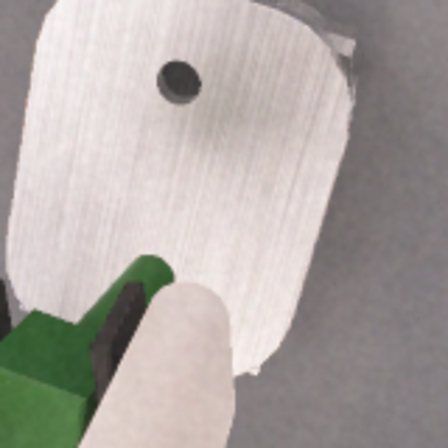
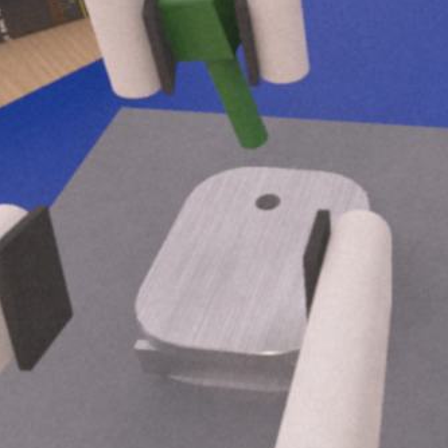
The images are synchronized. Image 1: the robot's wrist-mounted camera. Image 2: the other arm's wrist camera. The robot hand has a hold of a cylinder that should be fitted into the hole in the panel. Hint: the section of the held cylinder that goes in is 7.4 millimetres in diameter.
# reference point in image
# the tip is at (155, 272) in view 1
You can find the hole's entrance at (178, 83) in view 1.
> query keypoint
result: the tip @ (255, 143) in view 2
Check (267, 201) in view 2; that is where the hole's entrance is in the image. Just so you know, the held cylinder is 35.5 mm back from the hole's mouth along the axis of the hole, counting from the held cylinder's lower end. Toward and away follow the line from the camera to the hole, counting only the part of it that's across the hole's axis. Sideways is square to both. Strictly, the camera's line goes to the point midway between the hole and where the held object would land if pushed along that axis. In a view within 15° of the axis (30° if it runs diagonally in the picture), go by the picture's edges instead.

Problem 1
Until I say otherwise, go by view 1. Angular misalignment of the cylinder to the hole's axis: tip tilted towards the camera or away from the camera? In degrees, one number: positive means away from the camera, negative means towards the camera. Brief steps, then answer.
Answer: If it were straight, the cylinder would be seen about 27° from end-on
It's seen about 34° from end-on
Its back end leans 34 - 27 = 7° away from the camera, so its tip points towards the camera
Answer: -7
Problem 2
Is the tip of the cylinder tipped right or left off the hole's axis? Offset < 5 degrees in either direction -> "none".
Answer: Right
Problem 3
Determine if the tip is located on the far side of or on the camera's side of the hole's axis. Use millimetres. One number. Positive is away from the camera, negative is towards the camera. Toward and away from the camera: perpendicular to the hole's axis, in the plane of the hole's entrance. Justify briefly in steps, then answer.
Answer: View 1: tip at (155, 272), hole at (178, 83)
View 2: tip at (255, 143), hole at (267, 201)
Let g be the gap along the axis, d the offset away from view 1's camera, and s the offset to the right in view 1
s ≈ 12.4 mm
In view 1 it looks 25.0 mm out along the axis: 0.31 g + 0.95 d - 0.1 s = 25.0
In view 2 it looks 14.9 mm out along the axis: 0.78 g - 0.49 d - 0.39 s = 14.9
Solving: g = 35.4 mm, d = 16.1 mm
Answer: 16.1
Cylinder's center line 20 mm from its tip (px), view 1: (102, 334)
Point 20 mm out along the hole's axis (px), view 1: (155, 114)
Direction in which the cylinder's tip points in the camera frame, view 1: [0.19, -0.50, 0.85]
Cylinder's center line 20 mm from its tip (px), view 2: (228, 76)
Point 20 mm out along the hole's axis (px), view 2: (257, 147)
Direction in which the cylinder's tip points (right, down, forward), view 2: [0.17, 0.66, 0.74]
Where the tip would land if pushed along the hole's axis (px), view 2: (275, 246)
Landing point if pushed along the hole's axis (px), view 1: (195, 194)
